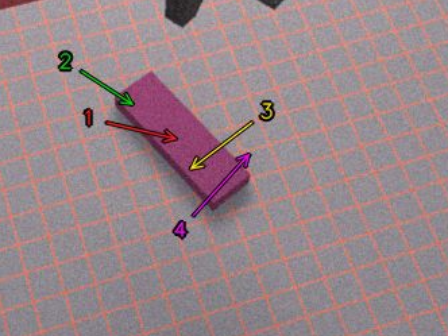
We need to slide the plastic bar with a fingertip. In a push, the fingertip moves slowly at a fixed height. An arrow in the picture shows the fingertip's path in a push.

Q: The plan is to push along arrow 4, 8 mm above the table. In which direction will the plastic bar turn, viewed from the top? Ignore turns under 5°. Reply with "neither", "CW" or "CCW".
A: CCW
